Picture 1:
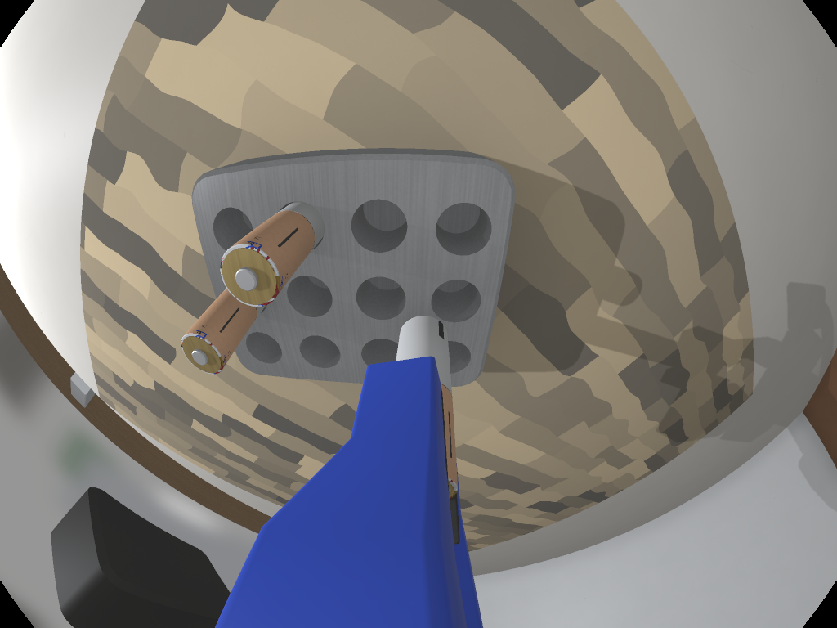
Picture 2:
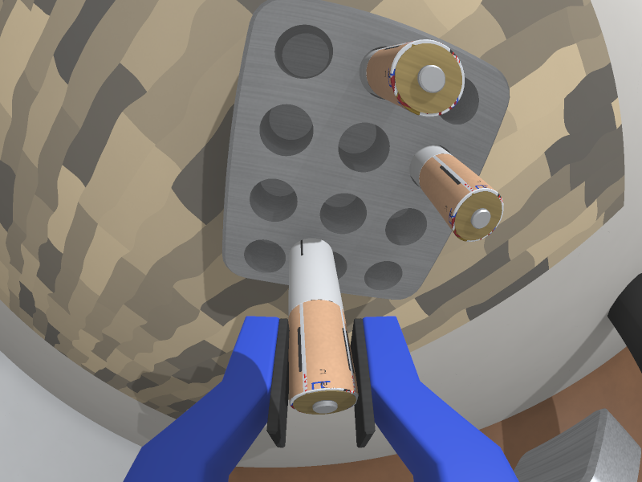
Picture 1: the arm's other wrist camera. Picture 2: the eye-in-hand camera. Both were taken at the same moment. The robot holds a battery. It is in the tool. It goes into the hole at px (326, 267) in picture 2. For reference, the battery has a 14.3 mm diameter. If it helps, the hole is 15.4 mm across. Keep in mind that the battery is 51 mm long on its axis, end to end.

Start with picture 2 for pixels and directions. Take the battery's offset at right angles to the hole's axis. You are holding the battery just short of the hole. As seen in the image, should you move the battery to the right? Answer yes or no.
Yes

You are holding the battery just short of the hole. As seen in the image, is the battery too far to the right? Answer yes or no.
No

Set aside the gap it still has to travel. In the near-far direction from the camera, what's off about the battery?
It's too near the camera.

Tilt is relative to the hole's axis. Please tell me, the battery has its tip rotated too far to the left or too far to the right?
Too far to the left.

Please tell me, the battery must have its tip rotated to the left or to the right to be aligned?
To the right.

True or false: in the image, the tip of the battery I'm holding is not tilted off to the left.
False
